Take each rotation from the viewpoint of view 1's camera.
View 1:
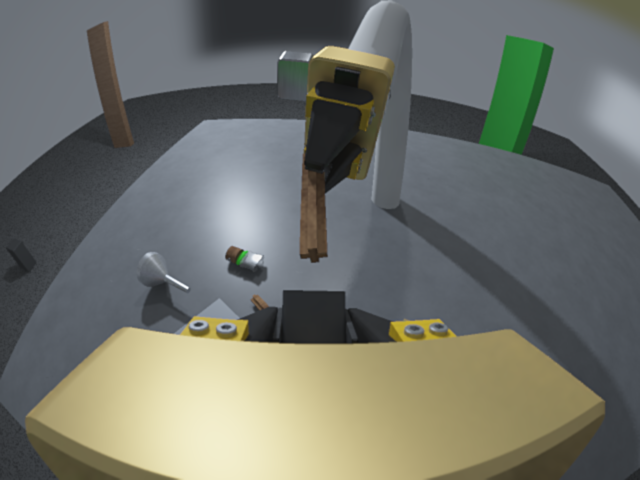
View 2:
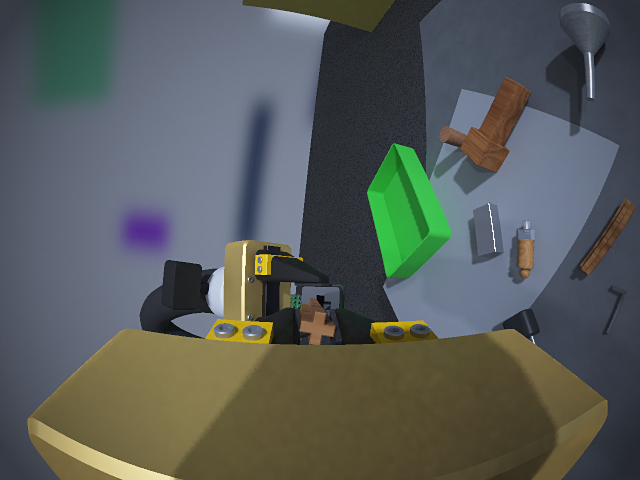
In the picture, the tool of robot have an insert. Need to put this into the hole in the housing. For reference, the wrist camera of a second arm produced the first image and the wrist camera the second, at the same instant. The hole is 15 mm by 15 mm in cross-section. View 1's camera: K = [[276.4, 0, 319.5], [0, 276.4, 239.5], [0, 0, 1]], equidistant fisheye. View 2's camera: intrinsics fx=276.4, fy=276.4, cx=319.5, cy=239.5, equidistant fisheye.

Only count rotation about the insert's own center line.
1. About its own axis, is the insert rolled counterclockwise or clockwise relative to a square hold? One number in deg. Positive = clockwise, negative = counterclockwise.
-9
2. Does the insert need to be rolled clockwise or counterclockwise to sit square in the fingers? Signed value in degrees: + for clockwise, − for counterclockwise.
+9
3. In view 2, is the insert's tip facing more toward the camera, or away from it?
Away
